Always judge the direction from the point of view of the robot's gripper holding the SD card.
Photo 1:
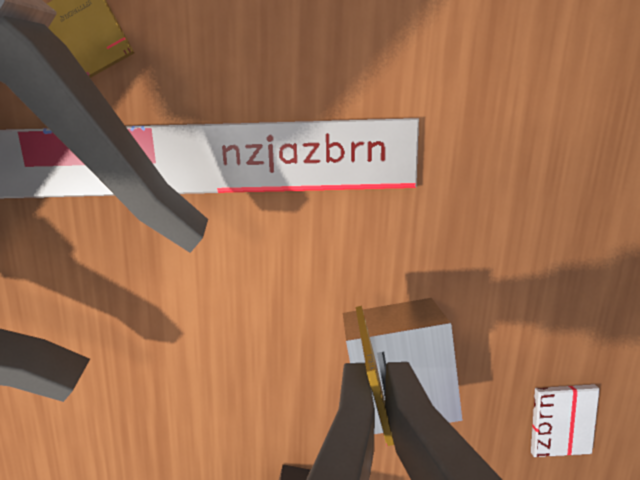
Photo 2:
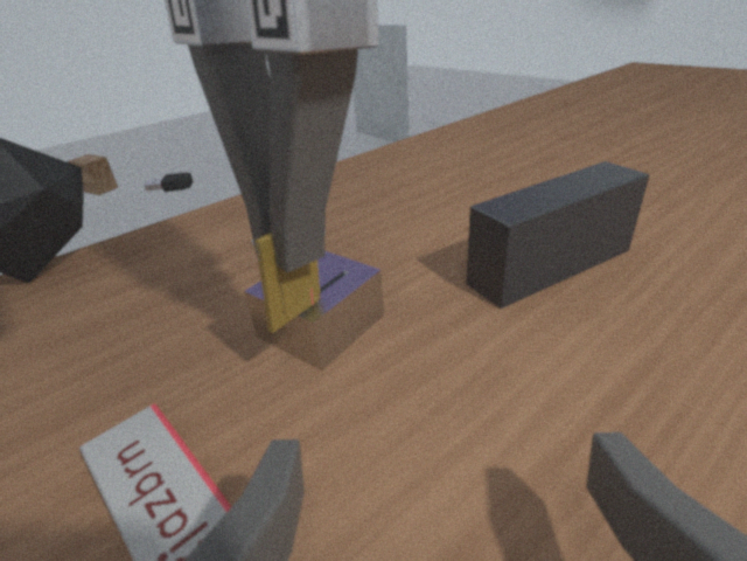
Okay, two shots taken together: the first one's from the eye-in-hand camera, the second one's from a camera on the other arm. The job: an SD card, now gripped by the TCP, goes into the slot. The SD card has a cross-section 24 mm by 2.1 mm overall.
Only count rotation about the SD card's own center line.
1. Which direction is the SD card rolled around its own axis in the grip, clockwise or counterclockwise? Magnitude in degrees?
Counterclockwise, 12.9°
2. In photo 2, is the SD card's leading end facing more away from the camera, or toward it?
Away
